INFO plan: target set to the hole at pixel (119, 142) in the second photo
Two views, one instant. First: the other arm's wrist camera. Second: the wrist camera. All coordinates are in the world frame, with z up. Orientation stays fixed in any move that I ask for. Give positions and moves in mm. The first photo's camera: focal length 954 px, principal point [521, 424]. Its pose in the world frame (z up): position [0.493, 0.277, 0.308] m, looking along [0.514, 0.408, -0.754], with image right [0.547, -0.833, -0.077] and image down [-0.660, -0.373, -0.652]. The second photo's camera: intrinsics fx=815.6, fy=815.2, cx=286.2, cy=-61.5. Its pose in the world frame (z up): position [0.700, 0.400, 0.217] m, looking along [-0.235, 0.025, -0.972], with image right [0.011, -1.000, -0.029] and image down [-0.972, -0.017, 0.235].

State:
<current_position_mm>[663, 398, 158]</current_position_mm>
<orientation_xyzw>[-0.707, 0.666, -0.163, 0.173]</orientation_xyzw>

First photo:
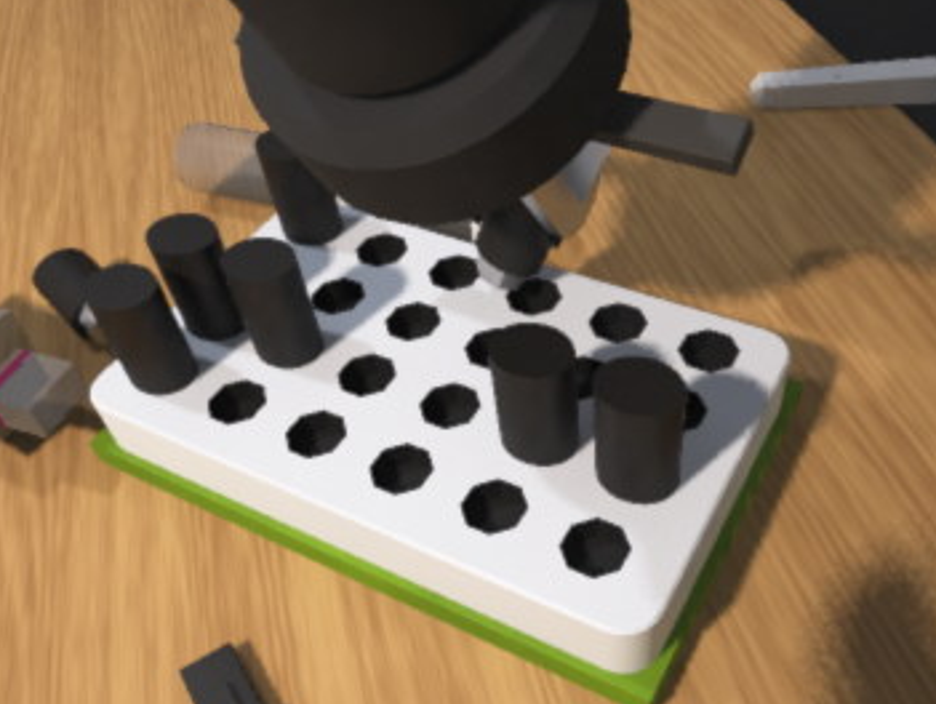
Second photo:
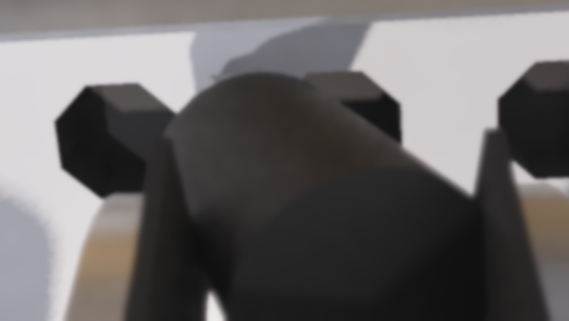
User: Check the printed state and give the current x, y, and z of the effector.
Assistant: [663, 398, 158]
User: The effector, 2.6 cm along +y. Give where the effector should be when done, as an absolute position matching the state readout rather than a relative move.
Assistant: [663, 424, 158]
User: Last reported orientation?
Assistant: [-0.707, 0.666, -0.163, 0.173]
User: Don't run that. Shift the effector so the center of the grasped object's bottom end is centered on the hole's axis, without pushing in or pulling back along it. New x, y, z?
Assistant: [660, 412, 158]
